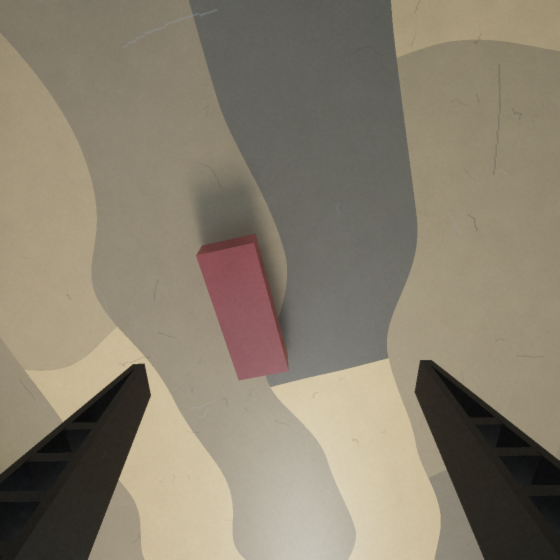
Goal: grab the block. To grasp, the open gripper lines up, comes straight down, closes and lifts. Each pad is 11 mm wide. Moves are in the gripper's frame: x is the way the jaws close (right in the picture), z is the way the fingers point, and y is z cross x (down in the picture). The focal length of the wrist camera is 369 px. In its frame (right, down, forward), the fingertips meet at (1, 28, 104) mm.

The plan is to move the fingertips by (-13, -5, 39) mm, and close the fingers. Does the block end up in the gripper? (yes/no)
yes

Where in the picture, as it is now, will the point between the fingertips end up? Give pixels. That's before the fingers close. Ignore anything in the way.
(245, 299)

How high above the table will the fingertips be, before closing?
8 mm

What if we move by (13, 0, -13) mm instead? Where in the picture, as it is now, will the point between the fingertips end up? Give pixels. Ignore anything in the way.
(336, 411)

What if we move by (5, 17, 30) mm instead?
(296, 363)

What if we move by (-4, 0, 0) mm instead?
(268, 378)

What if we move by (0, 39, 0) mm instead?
(282, 474)

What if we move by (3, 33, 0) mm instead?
(293, 462)

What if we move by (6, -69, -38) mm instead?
(330, 99)
